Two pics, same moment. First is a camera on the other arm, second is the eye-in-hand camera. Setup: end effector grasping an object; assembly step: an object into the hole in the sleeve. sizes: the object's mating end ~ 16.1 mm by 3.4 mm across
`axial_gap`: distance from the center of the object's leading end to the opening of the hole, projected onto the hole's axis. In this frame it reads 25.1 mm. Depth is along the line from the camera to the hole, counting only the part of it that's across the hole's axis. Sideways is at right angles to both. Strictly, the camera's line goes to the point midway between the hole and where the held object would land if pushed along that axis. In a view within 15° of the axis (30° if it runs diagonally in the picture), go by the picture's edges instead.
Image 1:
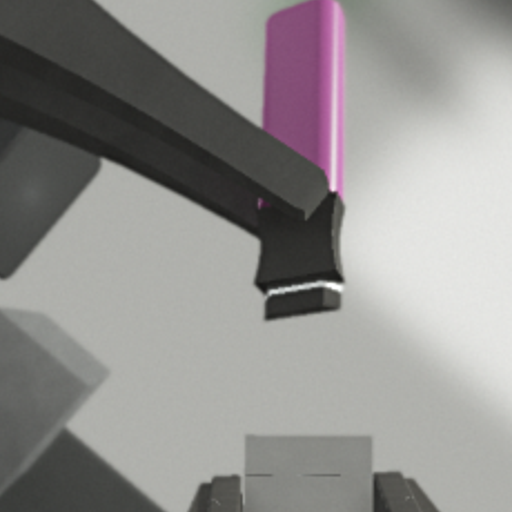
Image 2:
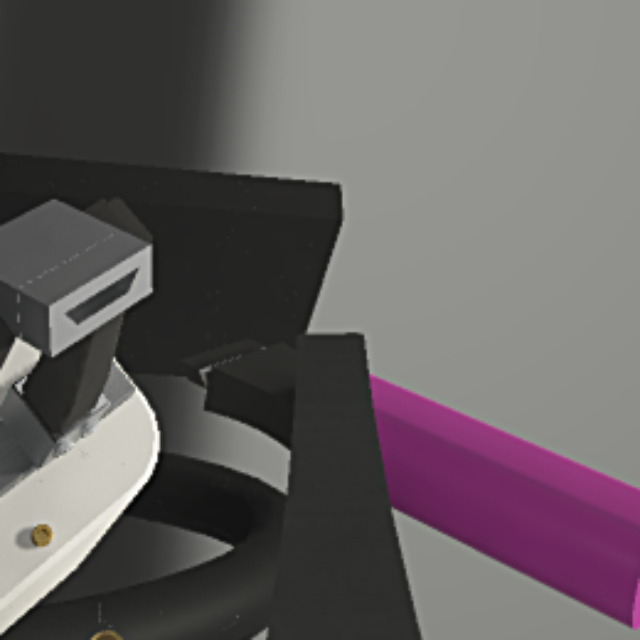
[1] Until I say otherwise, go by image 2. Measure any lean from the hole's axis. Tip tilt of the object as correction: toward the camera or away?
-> As correction, the tip should be tilted 2° toward the camera.
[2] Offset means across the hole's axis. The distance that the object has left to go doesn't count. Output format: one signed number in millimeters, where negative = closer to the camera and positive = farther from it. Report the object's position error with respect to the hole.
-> -2.9
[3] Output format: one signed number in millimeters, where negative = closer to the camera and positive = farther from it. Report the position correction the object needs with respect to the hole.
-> 2.9
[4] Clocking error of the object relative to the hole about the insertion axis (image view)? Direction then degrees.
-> CW 18 deg
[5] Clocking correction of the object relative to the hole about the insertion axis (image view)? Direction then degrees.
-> CCW 18 deg
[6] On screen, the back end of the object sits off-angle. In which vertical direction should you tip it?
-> Down
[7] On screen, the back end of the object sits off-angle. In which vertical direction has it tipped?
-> Up
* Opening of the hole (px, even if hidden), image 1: [308, 440]
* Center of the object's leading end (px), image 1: [298, 313]
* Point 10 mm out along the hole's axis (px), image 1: [309, 387]
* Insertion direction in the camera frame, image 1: [-0.04, 0.98, -0.18]
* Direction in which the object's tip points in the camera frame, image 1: [-0.04, 0.97, -0.24]
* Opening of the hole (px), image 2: [103, 298]
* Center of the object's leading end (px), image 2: [212, 359]
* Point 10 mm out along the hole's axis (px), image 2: [148, 322]
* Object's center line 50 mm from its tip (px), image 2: [524, 504]
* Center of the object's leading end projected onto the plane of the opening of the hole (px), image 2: [92, 296]
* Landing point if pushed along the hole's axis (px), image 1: [296, 441]
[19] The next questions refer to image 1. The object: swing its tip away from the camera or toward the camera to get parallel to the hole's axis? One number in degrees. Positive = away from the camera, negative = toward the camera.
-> 3
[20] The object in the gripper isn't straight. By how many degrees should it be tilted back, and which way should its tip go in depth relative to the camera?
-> 3°, tip away from the camera
